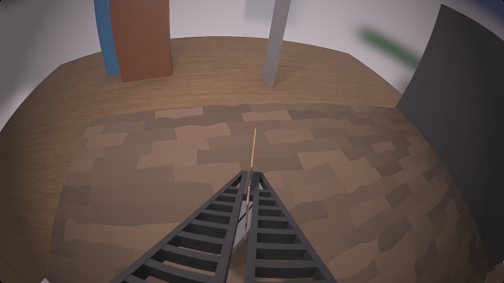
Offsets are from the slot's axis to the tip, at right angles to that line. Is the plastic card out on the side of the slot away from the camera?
Yes

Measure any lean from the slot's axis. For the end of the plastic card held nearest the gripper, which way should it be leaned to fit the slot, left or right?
right

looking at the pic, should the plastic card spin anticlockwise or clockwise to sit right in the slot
clockwise

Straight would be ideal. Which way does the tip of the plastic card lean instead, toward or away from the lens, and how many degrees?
Toward the lens, 2°

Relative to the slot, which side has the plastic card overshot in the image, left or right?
Right

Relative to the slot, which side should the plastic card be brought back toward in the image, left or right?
Left
